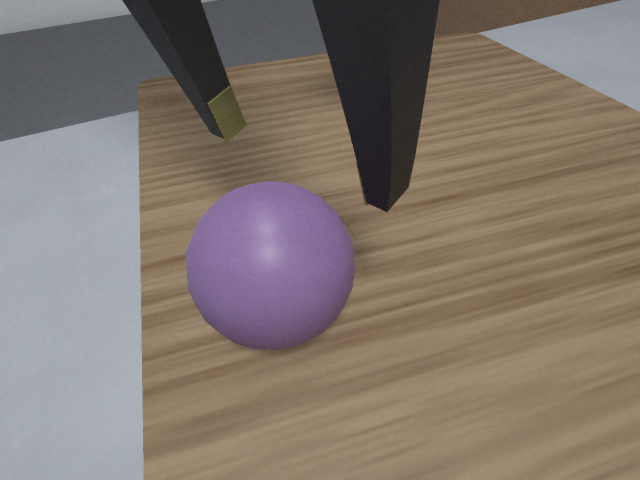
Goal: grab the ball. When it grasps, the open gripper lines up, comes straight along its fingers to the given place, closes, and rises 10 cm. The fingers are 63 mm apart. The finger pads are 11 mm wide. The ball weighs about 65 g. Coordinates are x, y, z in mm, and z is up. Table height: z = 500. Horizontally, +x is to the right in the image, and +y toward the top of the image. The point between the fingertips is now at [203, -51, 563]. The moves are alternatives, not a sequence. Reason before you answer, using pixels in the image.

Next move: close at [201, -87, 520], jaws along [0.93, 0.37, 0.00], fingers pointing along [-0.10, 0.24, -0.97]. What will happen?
Open fingertips: [203, 360] and [381, 300]
Their height above the table: 20 mm
Way in: clear.
The fingers overlap it by 25 mm from their tips.
They meet a corner or a slope.
That's too steep for friction to hold.
Answer: It slips out as the fingers close.

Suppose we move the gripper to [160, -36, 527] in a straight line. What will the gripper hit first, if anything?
Path of the gripper's tip: [298, 160] to [200, 222]
Height above the table: 63 mm to 27 mm
After 18 mm, a finger hits the ball at [321, 225].
Answer: The ball
